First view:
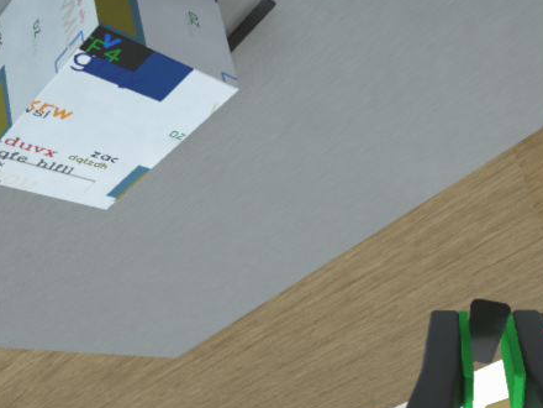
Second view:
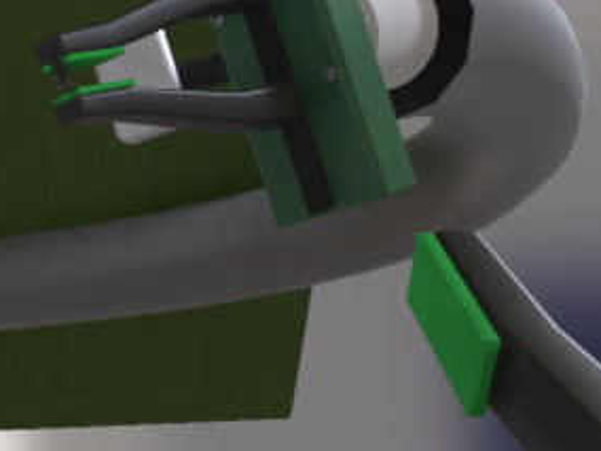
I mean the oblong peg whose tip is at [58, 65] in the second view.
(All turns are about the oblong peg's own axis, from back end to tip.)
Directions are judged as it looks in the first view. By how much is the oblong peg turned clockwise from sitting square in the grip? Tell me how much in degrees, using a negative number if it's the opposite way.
11
